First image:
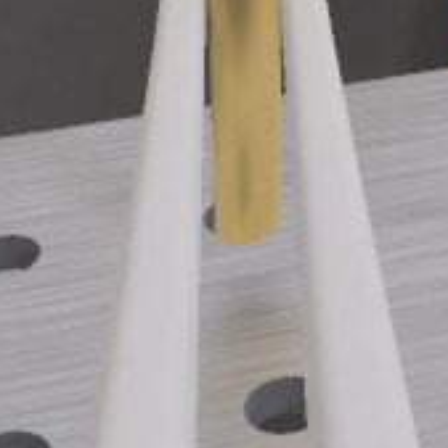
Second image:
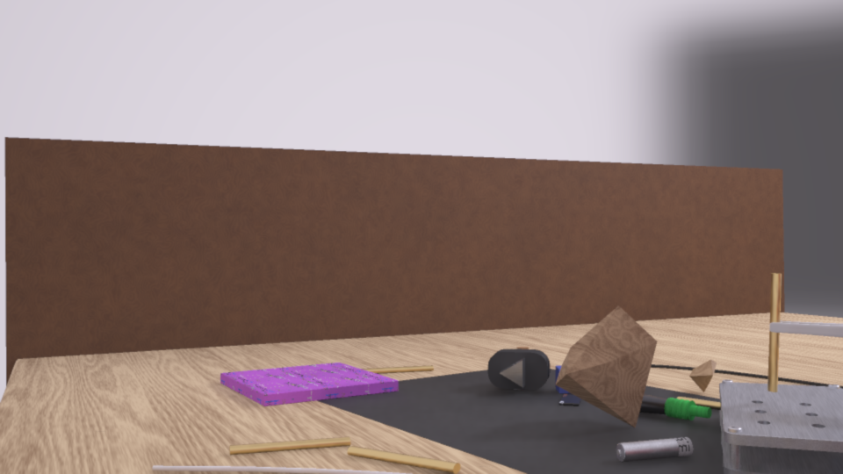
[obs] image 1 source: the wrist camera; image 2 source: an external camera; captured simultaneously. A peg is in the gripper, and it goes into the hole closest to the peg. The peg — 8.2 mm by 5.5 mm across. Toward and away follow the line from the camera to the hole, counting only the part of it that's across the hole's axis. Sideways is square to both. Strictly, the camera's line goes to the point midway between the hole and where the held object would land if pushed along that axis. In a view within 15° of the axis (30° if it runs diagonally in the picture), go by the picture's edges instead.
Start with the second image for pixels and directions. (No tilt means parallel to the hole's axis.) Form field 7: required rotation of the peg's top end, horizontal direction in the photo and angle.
Left, 3°
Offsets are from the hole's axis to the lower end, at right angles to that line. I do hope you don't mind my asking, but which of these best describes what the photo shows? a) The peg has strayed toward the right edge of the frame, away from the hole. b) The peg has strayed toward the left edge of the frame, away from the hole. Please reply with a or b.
a
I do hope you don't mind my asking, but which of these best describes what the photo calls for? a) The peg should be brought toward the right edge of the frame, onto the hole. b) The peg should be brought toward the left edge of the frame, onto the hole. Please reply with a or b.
b
